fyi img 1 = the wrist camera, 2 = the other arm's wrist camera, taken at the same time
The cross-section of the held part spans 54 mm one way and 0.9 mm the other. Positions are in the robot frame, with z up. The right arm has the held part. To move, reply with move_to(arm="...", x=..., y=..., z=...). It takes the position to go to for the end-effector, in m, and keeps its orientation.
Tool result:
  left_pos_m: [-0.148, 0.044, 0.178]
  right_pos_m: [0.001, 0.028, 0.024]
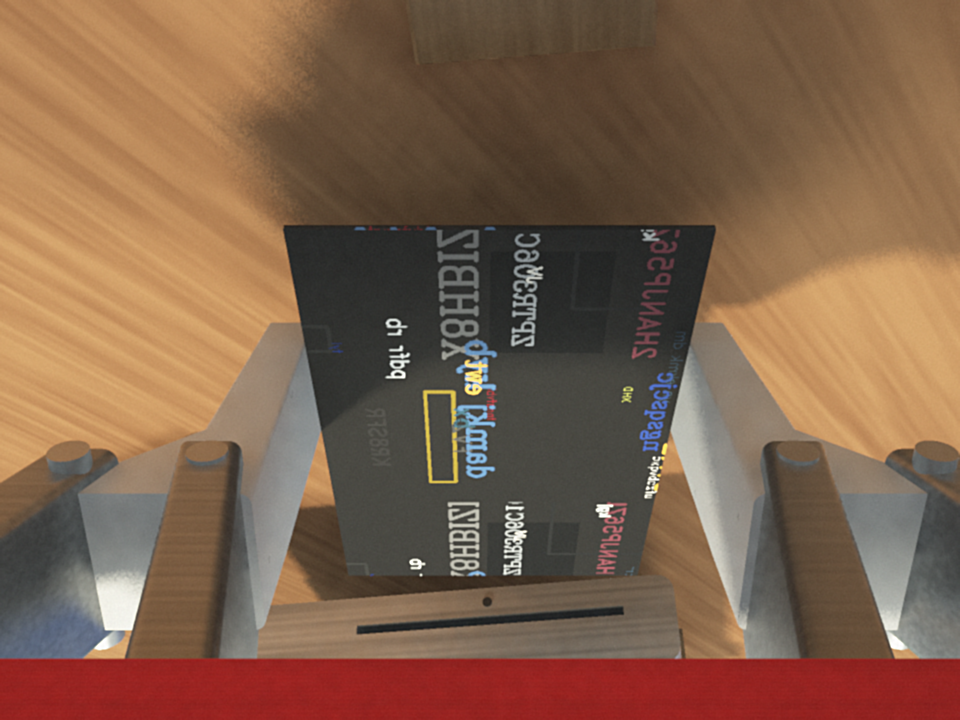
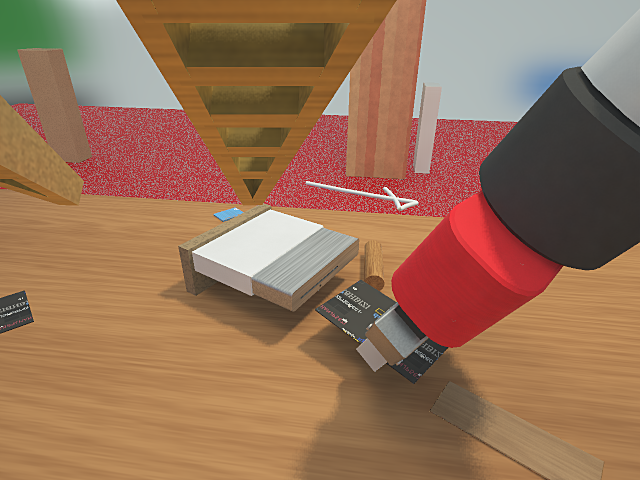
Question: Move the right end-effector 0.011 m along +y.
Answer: move_to(arm="right", x=0.001, y=0.039, z=0.024)
